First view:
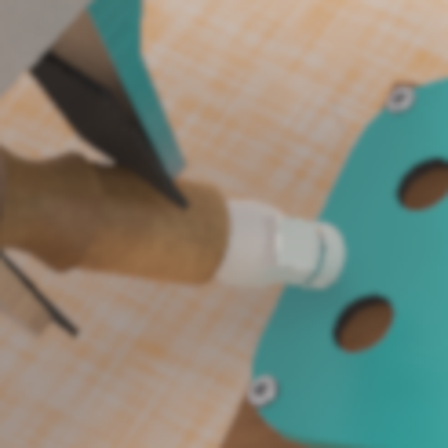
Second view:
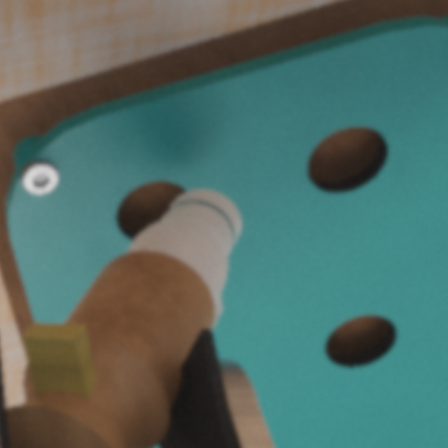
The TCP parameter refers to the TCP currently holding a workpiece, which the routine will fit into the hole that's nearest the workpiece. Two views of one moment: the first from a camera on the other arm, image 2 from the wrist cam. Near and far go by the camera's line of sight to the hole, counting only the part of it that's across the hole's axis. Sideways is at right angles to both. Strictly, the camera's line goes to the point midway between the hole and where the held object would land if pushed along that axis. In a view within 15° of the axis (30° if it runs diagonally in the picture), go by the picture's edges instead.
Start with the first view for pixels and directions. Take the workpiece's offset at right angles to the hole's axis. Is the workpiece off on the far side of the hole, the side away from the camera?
Yes

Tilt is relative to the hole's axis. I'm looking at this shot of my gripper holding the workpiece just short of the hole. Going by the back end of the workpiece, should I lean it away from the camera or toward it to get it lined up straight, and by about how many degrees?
Away from the camera, 6°

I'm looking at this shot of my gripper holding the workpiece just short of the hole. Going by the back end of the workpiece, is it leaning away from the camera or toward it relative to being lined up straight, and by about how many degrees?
Toward the camera, 6°

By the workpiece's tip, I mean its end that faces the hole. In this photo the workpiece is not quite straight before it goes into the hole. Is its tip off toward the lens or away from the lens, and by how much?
Away from the lens, 6°

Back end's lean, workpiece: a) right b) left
b
